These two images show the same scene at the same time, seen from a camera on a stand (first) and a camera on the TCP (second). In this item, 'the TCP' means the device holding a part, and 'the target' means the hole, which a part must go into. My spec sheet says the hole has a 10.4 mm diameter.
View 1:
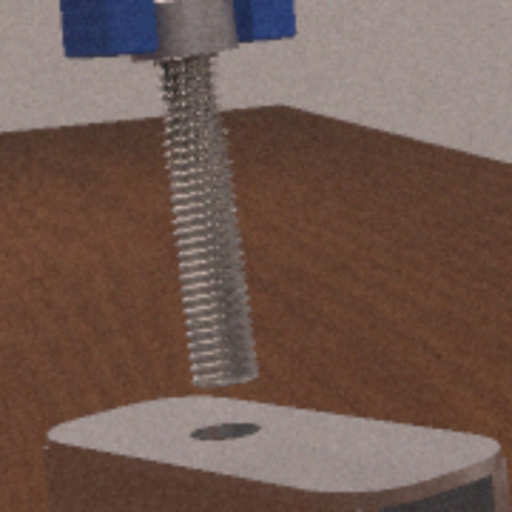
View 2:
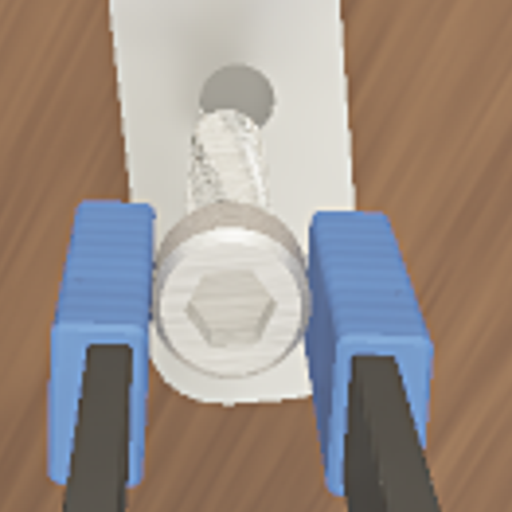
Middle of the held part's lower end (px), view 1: (226, 380)
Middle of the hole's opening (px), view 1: (225, 431)
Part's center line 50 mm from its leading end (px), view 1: (182, 30)
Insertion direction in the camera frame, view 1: [0.09, 1.00, -0.04]
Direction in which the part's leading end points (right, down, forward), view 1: [0.13, 0.99, -0.06]
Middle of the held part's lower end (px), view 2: (227, 144)
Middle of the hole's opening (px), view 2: (237, 100)
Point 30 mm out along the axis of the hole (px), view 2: (245, 177)
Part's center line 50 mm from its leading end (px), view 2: (230, 288)
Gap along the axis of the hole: 8 mm
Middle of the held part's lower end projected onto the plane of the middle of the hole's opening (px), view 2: (225, 125)
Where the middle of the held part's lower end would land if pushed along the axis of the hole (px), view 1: (230, 437)
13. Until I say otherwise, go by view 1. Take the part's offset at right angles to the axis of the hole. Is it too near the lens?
Yes
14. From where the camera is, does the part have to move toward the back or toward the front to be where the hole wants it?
back
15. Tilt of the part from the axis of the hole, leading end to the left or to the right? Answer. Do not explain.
Right
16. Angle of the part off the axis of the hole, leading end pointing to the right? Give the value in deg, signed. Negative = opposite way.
2
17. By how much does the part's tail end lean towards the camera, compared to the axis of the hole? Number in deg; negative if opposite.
-2
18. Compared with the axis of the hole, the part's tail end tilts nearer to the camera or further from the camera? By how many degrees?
Further, 2°
